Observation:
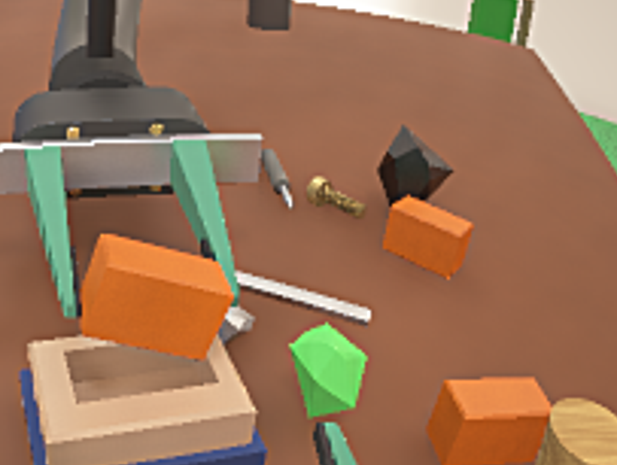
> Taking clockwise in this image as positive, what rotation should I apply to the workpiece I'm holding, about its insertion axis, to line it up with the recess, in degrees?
-6.0°

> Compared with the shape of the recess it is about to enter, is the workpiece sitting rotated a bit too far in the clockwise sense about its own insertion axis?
Yes

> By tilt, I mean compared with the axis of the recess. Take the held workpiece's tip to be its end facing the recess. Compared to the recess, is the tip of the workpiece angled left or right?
Left.

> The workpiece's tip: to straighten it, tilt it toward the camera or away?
Away, by 4.4°.

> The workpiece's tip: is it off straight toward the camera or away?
Toward, by 4.4°.
